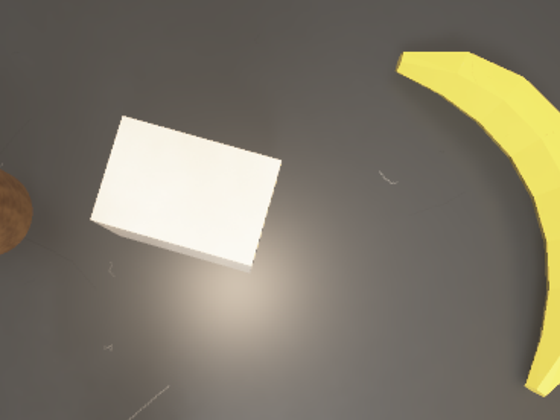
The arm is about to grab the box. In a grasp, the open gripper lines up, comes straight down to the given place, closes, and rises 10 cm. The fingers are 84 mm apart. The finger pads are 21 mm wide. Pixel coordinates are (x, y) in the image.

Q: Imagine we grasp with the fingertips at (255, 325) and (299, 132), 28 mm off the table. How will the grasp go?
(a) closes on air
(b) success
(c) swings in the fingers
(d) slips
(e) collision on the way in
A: b
